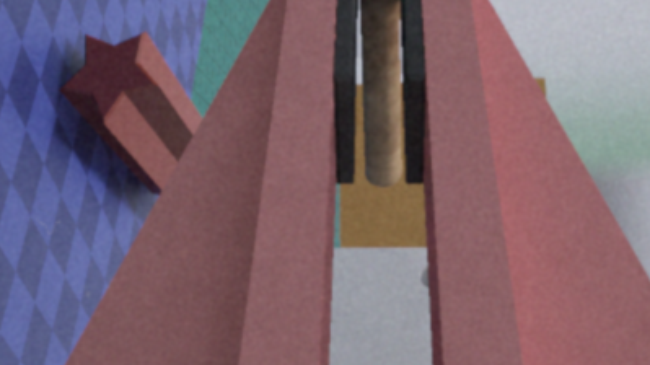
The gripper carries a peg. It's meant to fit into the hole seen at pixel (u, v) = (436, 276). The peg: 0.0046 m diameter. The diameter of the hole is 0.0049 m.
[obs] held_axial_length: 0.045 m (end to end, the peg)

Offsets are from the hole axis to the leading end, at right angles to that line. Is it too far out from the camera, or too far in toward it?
Too far in toward the camera, 4.7 mm.

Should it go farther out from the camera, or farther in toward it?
Farther out from the camera, 4.7 mm.

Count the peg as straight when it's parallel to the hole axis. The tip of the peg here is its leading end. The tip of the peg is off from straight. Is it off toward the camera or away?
away

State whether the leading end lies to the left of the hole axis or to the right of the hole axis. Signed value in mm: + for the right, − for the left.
-7.4

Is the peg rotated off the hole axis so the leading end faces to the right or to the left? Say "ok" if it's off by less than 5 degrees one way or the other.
ok

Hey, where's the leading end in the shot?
x=383, y=175

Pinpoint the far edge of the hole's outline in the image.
x=436, y=262

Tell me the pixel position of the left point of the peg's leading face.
x=365, y=175

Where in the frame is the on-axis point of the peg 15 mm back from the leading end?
x=381, y=88

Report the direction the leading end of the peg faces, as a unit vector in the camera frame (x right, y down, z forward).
[0.03, 0.82, 0.58]

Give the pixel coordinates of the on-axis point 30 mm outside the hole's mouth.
x=441, y=117

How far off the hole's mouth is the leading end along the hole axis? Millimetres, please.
24.2 mm

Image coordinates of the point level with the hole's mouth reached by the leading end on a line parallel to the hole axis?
x=384, y=301

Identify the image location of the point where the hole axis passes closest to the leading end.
x=440, y=151

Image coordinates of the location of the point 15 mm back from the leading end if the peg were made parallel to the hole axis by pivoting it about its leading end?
x=382, y=85
